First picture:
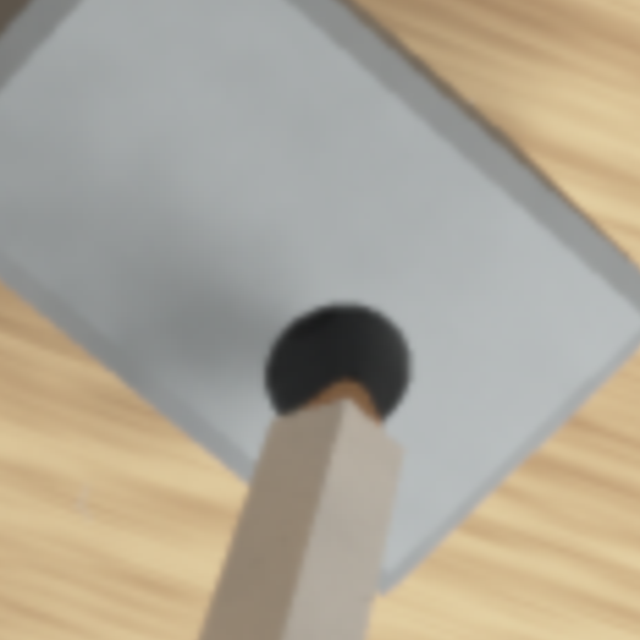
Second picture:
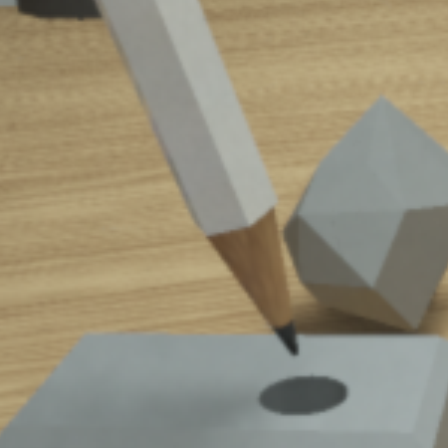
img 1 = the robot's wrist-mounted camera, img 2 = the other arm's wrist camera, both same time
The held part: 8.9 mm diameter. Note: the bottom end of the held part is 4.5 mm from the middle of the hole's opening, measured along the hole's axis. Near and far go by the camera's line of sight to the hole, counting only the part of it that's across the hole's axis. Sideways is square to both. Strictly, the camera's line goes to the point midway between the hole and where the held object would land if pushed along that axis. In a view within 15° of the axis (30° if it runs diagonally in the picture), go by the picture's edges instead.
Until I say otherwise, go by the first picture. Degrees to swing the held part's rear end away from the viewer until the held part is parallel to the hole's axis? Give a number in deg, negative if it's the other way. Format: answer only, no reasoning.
10
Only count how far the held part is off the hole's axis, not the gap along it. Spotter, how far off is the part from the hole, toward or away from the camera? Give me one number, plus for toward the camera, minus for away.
+0.8 mm
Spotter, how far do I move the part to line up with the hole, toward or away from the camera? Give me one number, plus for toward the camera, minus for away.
-0.8 mm
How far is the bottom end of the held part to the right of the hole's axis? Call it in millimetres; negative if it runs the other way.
0.5
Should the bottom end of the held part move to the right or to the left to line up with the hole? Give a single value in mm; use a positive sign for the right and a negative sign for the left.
-0.5
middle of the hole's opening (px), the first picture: (338, 372)
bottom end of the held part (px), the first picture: (352, 380)
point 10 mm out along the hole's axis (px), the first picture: (370, 424)
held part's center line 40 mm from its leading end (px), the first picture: (289, 615)
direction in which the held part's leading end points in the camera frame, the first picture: [0.29, -0.36, 0.89]
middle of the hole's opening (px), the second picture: (303, 395)
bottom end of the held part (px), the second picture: (295, 353)
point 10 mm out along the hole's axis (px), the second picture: (294, 307)
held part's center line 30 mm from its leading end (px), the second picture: (183, 89)
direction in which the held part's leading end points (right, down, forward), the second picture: [0.26, 0.77, 0.58]
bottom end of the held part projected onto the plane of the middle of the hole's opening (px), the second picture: (299, 392)
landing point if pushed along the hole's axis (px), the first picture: (338, 358)
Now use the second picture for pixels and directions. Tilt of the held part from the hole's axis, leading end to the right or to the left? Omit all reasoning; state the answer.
right
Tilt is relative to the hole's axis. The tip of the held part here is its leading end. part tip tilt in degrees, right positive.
15
